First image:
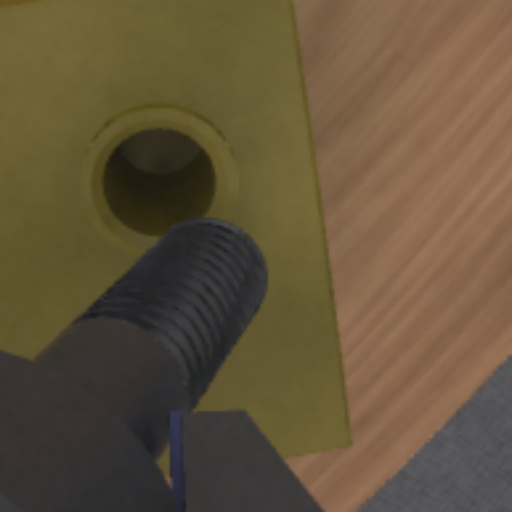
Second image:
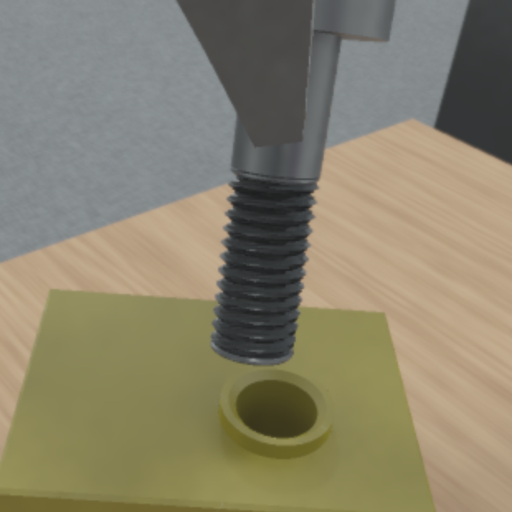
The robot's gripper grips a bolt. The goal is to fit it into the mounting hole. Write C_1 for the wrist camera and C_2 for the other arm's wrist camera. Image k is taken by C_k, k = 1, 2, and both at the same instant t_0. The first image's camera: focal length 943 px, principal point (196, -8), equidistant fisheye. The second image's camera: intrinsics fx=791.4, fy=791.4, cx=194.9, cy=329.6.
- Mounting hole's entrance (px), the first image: (159, 186)
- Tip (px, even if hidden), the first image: (212, 271)
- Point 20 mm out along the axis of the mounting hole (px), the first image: (159, 219)
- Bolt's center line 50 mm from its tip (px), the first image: (86, 420)
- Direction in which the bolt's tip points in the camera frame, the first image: [0.31, -0.09, 0.95]
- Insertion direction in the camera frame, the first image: [-0.04, -0.07, 1.00]
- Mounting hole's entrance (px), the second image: (277, 402)
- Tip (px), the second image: (251, 351)
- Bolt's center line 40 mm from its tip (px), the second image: (274, 177)
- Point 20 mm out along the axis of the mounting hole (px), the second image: (288, 343)
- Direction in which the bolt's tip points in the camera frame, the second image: [-0.10, 0.94, 0.33]
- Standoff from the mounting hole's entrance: 22.9 mm
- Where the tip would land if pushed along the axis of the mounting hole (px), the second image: (241, 420)
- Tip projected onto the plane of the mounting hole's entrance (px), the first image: (205, 228)
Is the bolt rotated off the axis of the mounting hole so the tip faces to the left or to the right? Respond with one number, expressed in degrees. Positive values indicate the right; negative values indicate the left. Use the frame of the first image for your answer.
20
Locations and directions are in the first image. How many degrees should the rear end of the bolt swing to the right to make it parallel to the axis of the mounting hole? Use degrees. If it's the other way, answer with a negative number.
20
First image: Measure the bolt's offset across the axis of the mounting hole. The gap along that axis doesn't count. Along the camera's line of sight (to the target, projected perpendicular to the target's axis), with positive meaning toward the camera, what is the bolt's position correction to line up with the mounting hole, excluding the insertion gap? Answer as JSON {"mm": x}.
{"mm": 8.9}
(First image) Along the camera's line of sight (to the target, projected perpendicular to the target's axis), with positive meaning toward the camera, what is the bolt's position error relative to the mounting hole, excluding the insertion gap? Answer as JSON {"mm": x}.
{"mm": -8.9}
